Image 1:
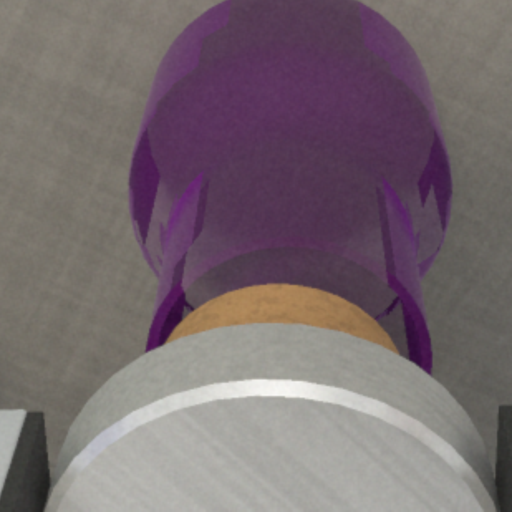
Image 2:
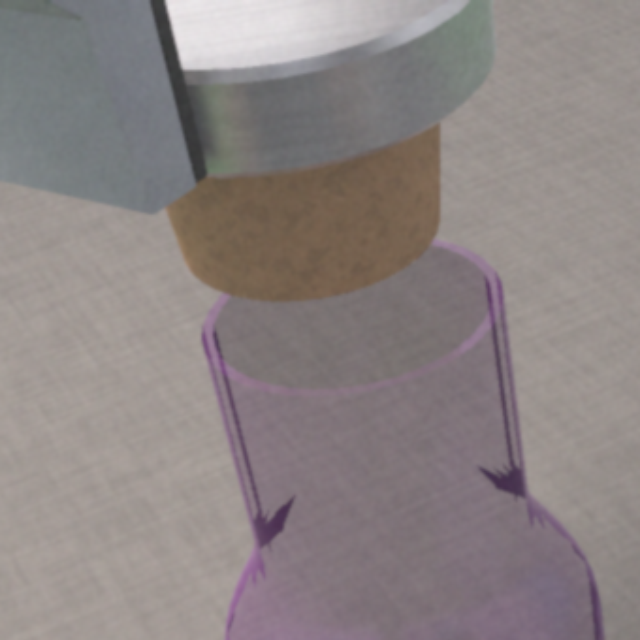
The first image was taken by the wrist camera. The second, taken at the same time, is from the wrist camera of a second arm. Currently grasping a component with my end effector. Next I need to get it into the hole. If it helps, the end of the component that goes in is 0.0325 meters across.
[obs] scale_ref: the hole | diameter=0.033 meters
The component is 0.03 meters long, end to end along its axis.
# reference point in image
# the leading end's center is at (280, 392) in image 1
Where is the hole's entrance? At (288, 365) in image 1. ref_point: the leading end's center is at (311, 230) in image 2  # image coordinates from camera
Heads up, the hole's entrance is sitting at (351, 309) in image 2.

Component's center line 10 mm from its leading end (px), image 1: (277, 447)
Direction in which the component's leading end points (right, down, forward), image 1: [0.01, -0.42, 0.91]
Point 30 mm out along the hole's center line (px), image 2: (304, 65)
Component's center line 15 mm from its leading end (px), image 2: (289, 108)
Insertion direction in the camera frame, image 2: [0.13, 0.78, 0.61]
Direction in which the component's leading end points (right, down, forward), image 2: [0.10, 0.76, 0.64]
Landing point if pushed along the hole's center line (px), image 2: (327, 308)
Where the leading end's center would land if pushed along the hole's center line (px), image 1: (281, 344)
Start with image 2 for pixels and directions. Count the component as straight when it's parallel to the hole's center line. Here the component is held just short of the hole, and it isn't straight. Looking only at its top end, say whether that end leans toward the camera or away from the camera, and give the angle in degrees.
Toward the camera, 3°
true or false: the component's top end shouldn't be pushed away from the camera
false
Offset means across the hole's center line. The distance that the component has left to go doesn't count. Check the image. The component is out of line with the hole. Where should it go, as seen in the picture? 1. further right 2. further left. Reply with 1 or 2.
1
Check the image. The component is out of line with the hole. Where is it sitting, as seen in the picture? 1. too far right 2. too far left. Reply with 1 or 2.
2
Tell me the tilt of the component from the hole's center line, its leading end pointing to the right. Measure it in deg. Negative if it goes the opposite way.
-1
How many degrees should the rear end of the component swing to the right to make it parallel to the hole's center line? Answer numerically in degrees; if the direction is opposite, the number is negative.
-1
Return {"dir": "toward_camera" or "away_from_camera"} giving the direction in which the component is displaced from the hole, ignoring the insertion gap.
{"dir": "away_from_camera"}
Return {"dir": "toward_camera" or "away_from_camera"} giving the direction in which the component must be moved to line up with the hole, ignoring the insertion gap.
{"dir": "toward_camera"}
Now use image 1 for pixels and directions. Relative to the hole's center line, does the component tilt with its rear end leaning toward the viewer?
No
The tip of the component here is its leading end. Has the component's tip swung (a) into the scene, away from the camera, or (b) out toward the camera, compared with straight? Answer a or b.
b
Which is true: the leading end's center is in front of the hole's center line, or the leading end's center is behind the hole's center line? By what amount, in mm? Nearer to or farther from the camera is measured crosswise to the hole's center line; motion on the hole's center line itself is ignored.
2.9 mm in front
